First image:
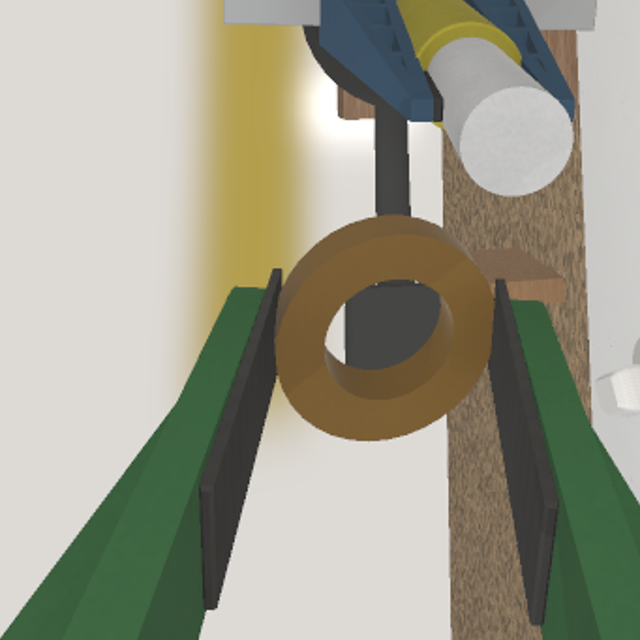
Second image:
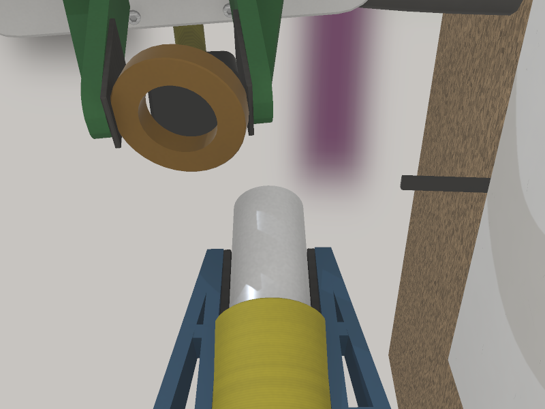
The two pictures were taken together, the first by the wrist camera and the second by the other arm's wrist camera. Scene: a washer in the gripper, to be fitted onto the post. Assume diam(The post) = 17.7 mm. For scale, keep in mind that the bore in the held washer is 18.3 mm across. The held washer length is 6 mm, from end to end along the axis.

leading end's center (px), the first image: [381, 313]
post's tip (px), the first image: [517, 142]
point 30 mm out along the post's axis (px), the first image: [600, 250]
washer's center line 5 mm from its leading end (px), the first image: [388, 335]
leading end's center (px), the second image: [177, 120]
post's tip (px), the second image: [268, 210]
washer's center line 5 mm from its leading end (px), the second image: [182, 108]
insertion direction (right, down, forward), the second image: [0.02, 0.73, -0.69]
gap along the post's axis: 5.7 mm
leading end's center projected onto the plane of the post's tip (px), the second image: [175, 136]
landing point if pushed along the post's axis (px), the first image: [378, 289]
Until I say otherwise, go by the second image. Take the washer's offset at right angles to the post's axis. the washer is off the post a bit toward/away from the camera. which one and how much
toward, 21.7 mm
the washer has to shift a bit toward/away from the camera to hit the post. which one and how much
away, 21.7 mm
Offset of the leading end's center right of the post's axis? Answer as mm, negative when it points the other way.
-23.0
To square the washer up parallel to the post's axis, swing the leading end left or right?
right
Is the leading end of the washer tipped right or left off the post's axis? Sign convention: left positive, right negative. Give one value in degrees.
7
